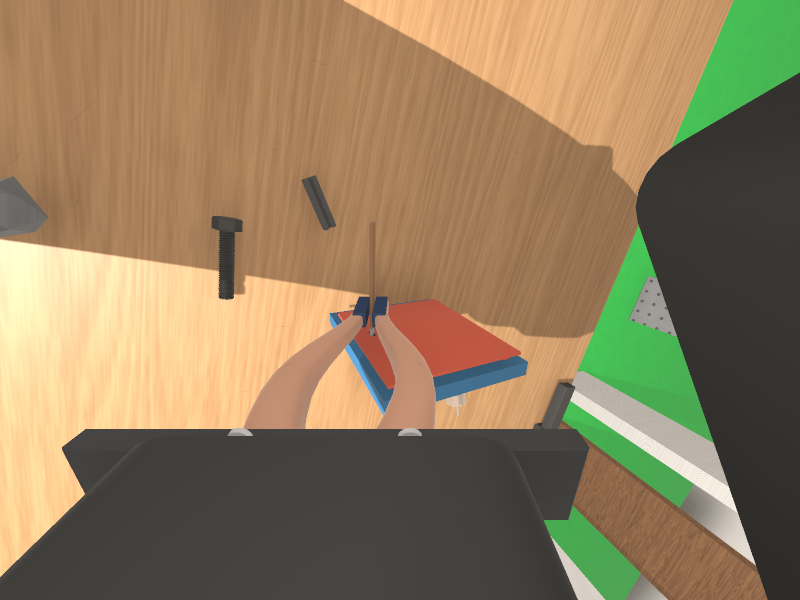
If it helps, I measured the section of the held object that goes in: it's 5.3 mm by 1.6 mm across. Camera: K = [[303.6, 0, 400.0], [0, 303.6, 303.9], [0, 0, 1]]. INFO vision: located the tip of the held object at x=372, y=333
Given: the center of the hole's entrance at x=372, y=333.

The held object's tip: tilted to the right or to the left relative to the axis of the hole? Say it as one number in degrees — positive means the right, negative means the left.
-1
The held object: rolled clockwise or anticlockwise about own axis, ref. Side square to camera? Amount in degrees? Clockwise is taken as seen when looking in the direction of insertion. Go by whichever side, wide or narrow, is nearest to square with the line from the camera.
Unclear from this view: probably between 18 degrees clockwise and 31 degrees anticlockwise. I'd look again from closer, or from another side.
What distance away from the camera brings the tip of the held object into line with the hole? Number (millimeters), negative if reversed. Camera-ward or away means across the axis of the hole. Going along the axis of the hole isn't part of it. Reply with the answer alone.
0.3
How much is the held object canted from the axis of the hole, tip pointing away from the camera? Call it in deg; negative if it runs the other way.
0
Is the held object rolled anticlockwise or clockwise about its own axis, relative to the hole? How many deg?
Hard to tell from this view: somewhere between 48 degrees clockwise and 0 degrees. I'd look again from closer, or from another side.
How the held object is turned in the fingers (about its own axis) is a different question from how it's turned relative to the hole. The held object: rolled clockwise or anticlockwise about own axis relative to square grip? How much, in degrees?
Unclear from this view: probably between 15 degrees clockwise and 34 degrees anticlockwise. I'd look again from closer, or from another side.
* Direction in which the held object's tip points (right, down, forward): [-0.04, 0.94, 0.35]
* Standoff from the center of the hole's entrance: 0.2 mm
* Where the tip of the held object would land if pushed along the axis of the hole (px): x=372, y=333
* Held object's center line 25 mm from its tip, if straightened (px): x=371, y=290
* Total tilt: 1 degree
